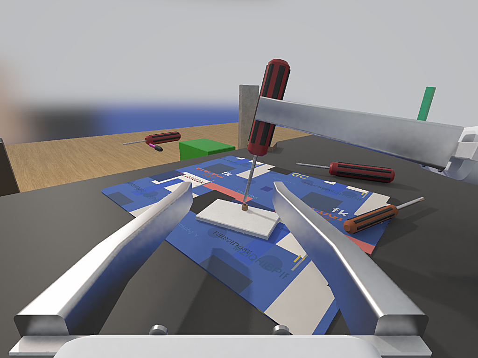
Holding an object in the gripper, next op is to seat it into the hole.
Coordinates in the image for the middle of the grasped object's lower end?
[244, 201]

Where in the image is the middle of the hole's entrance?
[244, 204]

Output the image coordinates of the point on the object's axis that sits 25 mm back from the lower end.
[250, 176]

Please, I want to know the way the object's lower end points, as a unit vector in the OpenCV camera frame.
[-0.23, 0.94, 0.25]

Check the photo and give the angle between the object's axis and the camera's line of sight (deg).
70.6

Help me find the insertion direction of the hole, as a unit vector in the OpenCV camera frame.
[-0.03, 0.93, 0.36]

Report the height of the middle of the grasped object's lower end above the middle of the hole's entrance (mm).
2.6

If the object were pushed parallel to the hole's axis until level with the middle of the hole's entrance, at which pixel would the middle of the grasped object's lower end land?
[244, 203]

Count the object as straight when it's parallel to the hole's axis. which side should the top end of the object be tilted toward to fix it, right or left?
left

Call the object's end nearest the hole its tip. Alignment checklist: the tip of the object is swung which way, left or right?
left

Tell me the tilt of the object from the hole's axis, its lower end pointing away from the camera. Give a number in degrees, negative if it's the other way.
-6.5

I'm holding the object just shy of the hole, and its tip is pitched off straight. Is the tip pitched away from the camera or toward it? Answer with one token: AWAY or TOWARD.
TOWARD

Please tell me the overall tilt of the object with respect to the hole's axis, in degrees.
13.3
